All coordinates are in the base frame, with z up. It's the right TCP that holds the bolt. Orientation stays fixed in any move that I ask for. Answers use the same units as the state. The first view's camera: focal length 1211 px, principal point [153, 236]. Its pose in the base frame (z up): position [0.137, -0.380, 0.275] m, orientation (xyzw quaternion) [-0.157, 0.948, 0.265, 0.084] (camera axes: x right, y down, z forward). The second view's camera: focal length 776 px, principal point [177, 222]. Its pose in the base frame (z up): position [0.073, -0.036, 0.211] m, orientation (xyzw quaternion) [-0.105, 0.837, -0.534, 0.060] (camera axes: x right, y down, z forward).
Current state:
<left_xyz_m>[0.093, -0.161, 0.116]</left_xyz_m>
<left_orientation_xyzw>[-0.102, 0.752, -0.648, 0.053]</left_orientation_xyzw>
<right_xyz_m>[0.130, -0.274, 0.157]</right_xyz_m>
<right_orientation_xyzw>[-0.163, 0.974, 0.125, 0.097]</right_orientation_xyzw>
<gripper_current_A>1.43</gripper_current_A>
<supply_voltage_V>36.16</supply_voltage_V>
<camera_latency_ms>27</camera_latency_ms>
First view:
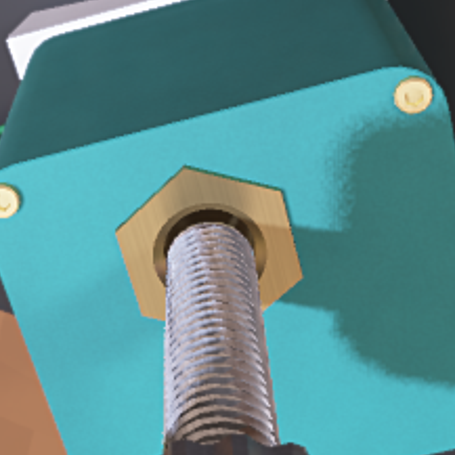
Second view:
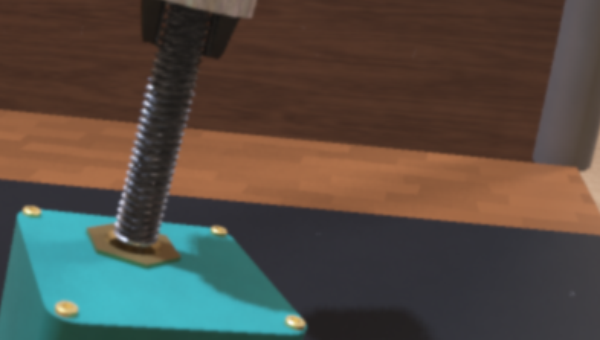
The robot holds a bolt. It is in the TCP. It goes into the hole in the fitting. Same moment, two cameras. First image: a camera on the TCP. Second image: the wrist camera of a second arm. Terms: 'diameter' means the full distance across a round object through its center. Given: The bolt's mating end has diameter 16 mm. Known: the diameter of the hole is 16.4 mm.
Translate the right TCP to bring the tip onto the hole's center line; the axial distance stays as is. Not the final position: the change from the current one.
[0.000, 0.000, 0.000]
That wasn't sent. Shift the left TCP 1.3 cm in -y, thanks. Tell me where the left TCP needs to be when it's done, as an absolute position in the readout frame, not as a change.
[0.093, -0.174, 0.116]
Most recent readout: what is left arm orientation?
[-0.102, 0.752, -0.648, 0.053]
